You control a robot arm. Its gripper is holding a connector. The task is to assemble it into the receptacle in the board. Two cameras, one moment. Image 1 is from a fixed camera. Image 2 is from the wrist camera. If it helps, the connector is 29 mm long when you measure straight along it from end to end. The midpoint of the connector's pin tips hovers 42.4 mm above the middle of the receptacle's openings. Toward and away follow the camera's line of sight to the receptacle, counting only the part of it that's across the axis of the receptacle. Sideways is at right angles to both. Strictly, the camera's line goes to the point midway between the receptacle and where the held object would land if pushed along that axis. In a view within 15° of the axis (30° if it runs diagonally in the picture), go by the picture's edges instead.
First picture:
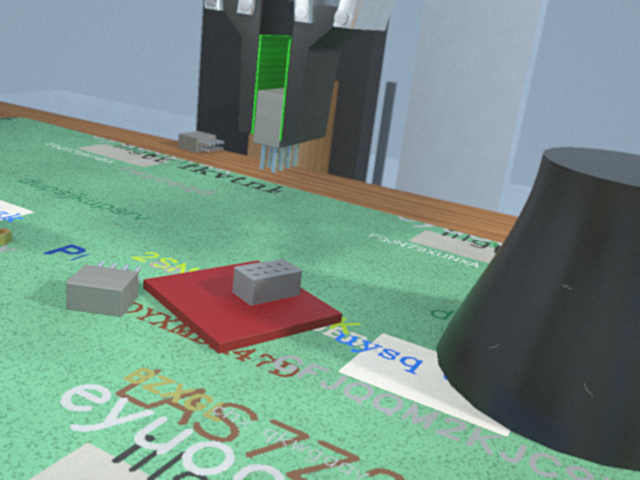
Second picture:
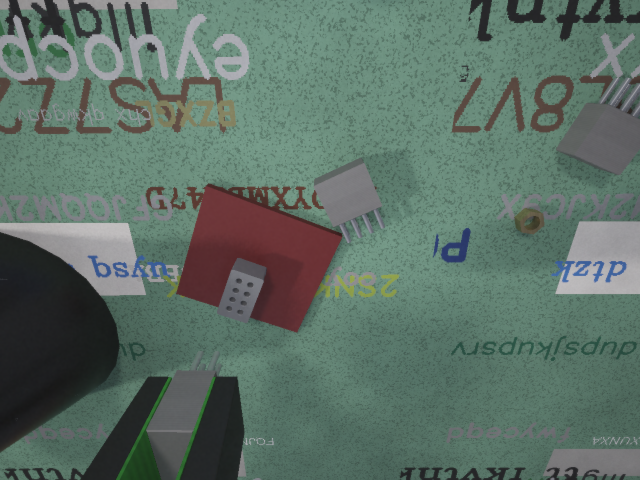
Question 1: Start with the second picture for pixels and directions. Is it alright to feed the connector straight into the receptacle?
No. Twist the connector 22 degrees clockwise, as seen from its back end. Then push it straight in.
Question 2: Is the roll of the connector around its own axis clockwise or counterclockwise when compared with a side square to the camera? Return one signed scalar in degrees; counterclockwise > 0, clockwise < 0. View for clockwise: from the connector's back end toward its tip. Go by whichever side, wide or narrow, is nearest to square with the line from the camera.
23
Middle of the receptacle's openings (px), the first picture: [268, 268]
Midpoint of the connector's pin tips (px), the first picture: [278, 167]
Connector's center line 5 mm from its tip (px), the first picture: [280, 154]
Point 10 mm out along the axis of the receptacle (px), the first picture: [271, 245]
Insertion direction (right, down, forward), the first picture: [-0.12, 0.94, 0.33]
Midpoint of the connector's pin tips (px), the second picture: [212, 371]
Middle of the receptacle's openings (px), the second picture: [239, 297]
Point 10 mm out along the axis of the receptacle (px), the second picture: [234, 311]
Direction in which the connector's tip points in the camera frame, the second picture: [0.01, -0.41, 0.91]
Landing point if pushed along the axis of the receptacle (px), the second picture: [239, 297]
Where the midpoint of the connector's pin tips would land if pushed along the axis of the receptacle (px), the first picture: [268, 268]
